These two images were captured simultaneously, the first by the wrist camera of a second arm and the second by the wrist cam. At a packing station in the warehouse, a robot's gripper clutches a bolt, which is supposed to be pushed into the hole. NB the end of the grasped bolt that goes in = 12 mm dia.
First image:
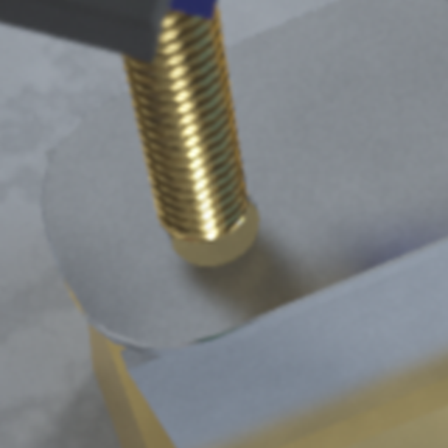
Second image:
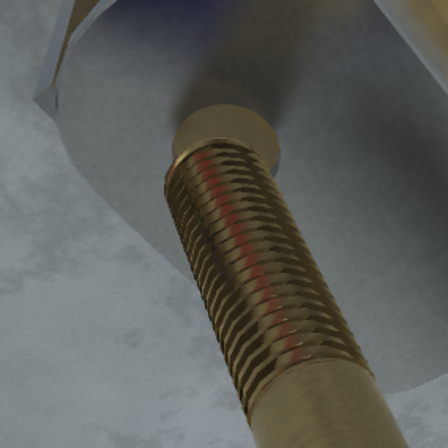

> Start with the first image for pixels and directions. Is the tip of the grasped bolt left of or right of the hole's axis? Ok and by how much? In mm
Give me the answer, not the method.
left, 0.4 mm
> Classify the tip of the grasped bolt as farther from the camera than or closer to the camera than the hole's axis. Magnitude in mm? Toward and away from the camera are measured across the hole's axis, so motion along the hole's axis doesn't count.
closer, 1.0 mm
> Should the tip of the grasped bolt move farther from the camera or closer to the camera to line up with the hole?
farther
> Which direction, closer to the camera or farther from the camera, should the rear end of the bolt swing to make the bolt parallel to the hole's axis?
closer
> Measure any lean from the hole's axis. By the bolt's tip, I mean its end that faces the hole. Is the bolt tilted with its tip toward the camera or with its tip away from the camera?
It's tilted 9.9° with its tip toward the camera.
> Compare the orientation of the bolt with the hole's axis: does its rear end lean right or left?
right
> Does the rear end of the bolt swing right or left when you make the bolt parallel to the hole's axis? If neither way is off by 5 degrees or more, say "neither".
left
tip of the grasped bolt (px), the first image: (202,208)
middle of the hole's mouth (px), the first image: (212,223)
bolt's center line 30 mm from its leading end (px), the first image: (171,38)
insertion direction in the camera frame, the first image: [0.25, 0.40, 0.88]
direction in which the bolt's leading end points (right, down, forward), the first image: [0.17, 0.59, 0.79]
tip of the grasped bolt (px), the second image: (216,183)
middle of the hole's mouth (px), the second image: (226,153)
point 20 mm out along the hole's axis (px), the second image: (224,247)
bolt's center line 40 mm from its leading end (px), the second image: (313,406)
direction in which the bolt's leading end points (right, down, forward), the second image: [-0.33, -0.60, 0.73]
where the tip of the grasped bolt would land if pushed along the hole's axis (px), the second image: (217,156)
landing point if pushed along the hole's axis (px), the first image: (212,230)
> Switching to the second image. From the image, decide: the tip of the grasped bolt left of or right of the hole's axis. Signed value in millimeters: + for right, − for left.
-1.0
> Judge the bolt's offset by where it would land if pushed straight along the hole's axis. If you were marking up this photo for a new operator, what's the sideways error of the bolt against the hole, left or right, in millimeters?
Left, 1.0 mm
